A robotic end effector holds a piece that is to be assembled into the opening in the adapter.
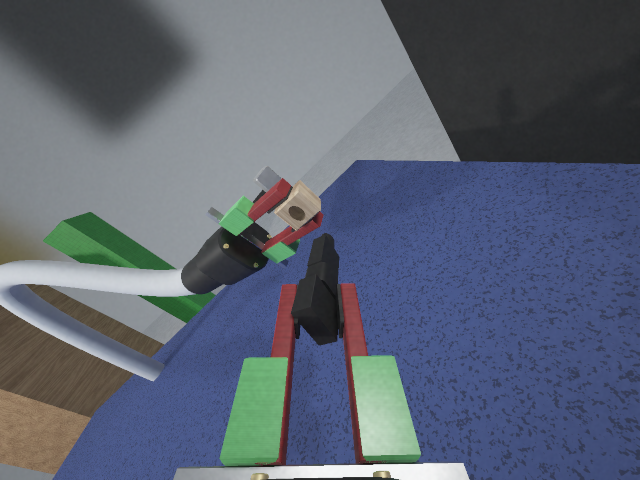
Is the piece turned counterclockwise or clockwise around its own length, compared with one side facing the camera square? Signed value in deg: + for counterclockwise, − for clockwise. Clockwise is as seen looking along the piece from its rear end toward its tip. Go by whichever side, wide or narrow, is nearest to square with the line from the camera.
35
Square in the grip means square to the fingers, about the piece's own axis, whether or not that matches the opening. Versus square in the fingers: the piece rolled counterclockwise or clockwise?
counterclockwise
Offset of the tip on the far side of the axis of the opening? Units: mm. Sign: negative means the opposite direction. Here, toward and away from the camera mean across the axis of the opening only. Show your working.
Tip at (328, 239), opening at (297, 213)
Gap along the axis ≈ 2.3 mm
Pushed straight in, it lands at (327, 238)
Its miss has a component of 24.1 px away from the camera
Scale that way ≈ 1.03 px/mm
Offset = 24.1 / 1.03 = 23.4 mm
Answer: 23.4
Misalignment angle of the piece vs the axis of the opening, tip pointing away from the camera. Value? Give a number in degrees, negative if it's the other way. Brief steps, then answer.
If it were straight, the piece would be seen about 37° from end-on
It's seen about 33° from end-on
Its rear end leans 37 - 33 = 4° towards the camera, so its tip points away from the camera
Answer: 4
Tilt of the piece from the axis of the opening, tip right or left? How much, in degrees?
right, 7°
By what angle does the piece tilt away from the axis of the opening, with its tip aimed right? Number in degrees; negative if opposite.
7
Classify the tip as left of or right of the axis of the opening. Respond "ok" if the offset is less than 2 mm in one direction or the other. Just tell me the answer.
right
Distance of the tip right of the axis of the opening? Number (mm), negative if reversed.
25.3
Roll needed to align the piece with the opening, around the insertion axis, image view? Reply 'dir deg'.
ccw 14
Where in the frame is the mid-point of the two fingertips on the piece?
(318, 292)
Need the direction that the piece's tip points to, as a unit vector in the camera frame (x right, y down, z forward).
[0.11, -0.55, 0.83]
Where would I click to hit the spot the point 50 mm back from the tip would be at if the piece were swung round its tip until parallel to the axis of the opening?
(331, 284)
